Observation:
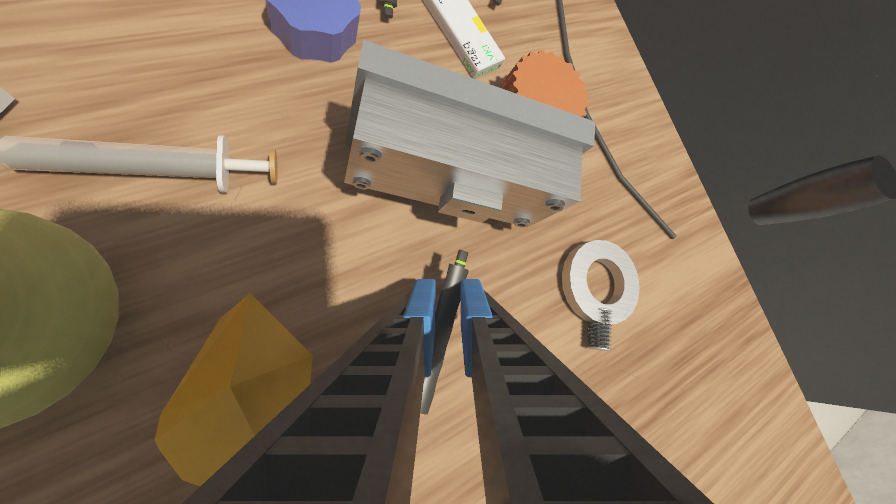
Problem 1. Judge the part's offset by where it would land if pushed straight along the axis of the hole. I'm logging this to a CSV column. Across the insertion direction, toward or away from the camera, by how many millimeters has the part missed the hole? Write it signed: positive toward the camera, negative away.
-6.7
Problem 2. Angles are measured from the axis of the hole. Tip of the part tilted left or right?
Right
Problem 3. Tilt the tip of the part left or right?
Left
